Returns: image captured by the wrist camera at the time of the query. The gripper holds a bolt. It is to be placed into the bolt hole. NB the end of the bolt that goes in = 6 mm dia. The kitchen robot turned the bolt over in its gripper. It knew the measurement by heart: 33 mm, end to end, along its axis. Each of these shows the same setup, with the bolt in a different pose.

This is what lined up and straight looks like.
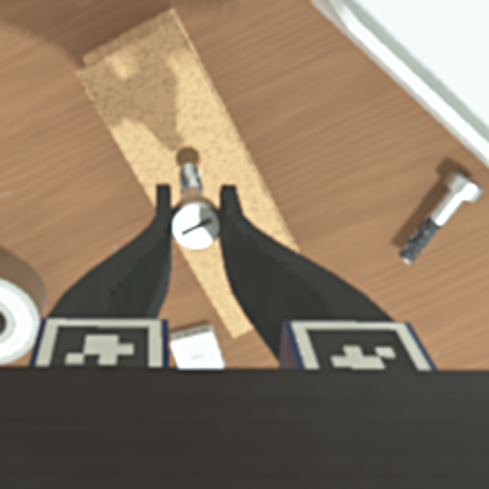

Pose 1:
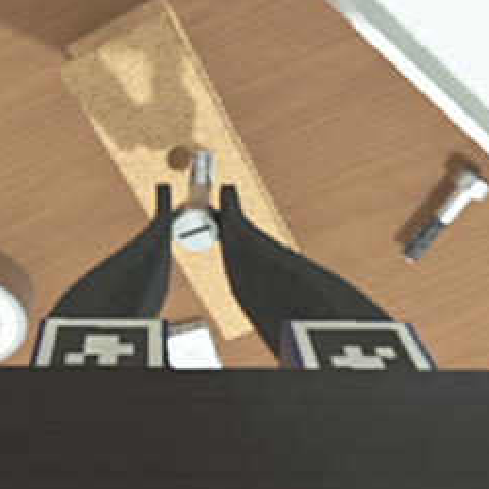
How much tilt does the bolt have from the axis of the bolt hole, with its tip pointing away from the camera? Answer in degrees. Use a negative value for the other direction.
-5
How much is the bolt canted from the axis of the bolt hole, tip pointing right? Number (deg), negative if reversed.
7
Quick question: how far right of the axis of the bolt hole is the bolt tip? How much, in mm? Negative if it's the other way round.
6
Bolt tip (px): [203, 159]

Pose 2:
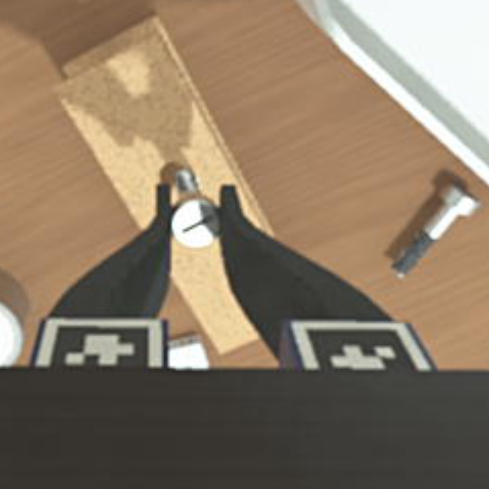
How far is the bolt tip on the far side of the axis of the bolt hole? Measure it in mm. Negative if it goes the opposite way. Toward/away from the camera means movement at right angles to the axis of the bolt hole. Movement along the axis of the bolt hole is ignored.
0
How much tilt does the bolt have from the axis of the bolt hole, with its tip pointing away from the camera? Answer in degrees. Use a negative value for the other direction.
7
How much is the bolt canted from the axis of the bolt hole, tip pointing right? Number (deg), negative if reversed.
-2
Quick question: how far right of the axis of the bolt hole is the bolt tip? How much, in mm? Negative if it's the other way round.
4
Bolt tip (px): [185, 180]

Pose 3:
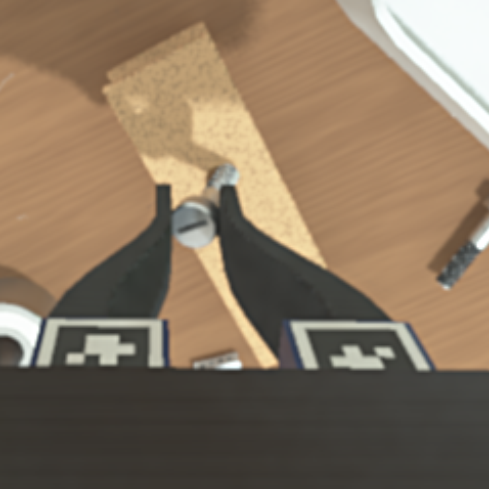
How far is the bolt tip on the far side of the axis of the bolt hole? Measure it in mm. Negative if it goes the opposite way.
-1
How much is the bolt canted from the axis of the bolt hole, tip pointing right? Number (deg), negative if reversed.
20
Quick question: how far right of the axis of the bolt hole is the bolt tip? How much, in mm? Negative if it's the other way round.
3
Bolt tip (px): [228, 173]

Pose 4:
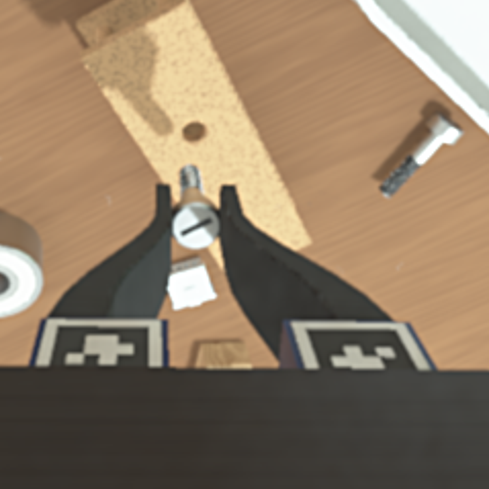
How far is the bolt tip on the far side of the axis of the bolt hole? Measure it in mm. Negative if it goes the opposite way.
2
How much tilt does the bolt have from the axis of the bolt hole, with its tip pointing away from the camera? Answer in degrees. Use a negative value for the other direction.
17
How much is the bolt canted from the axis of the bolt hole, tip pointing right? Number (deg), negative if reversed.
3
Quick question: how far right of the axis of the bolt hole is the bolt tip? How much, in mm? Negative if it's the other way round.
-5
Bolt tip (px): [189, 173]

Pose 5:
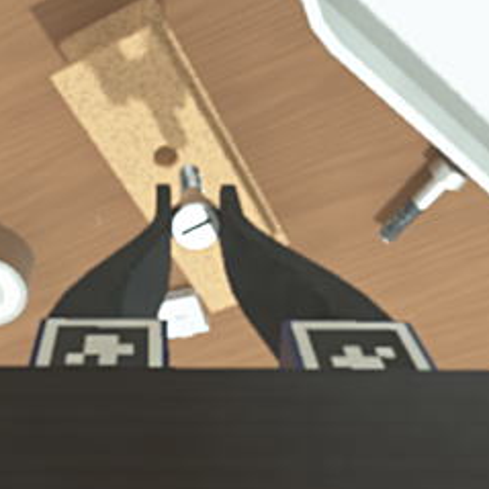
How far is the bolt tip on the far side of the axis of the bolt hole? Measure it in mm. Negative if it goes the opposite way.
-1
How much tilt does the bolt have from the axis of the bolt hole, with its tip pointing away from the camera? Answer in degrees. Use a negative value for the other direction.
12
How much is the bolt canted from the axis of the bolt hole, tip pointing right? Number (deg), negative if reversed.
-2
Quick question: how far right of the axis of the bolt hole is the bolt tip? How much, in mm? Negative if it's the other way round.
7
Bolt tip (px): [189, 173]

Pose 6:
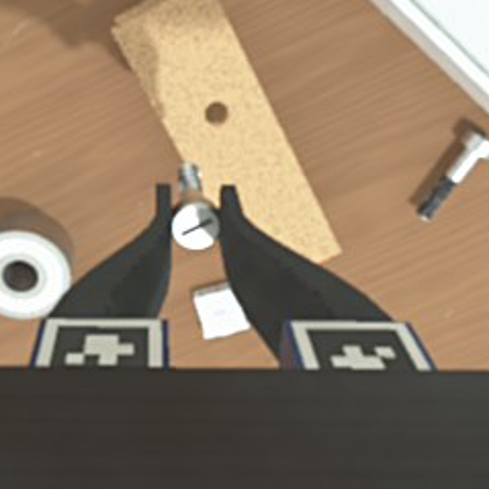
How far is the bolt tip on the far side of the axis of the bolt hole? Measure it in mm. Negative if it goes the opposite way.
7
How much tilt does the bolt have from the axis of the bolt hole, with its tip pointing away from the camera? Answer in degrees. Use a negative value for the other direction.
-1
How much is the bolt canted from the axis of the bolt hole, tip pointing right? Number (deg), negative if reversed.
0
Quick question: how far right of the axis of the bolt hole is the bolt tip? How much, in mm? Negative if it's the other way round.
-11
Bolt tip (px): [188, 172]

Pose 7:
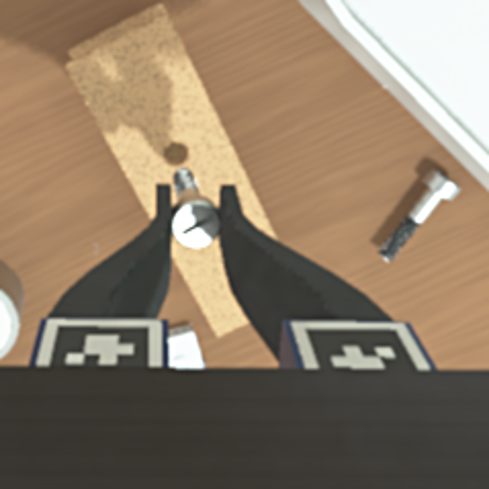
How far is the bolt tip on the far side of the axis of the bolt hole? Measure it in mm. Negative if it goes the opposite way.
3
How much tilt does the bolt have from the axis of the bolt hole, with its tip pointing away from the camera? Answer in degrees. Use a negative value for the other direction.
2
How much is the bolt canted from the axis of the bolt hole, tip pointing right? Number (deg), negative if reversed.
0
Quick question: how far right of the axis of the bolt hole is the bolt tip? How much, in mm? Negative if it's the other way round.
0
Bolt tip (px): [183, 177]
